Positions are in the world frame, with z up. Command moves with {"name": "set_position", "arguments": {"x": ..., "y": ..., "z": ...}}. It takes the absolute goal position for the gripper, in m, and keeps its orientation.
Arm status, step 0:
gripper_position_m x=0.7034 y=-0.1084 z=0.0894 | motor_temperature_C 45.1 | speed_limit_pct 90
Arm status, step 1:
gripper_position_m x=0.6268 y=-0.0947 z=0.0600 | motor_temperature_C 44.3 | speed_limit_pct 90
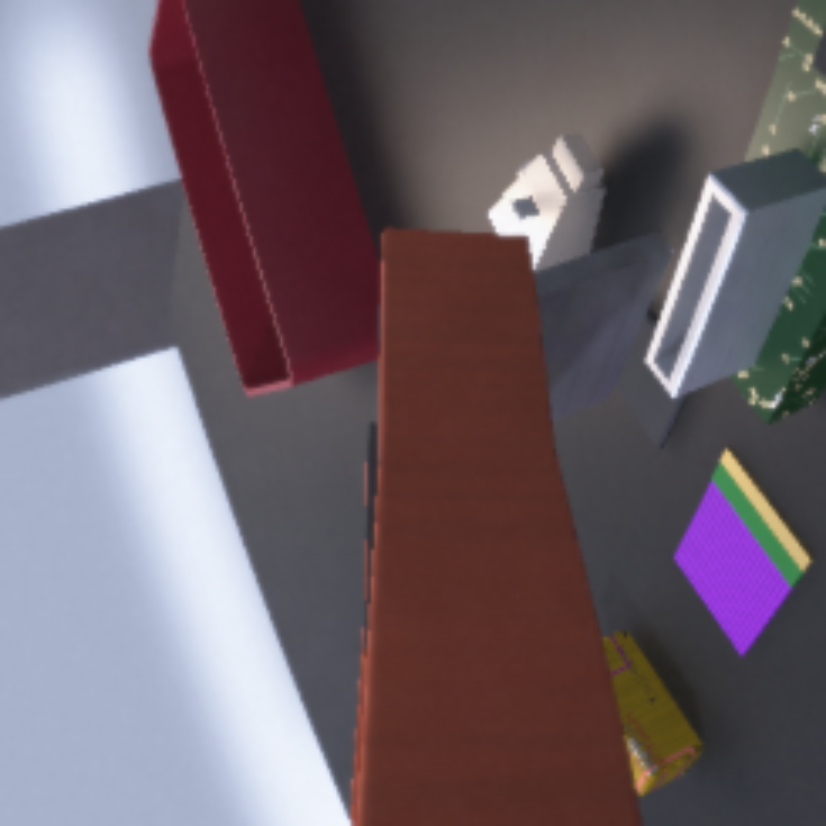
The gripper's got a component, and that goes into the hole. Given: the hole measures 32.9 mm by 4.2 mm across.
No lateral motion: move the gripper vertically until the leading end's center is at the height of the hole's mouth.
{"name": "set_position", "arguments": {"x": 0.6268, "y": -0.0947, "z": 0.0539}}

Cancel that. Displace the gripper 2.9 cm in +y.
{"name": "set_position", "arguments": {"x": 0.6268, "y": -0.0657, "z": 0.0600}}
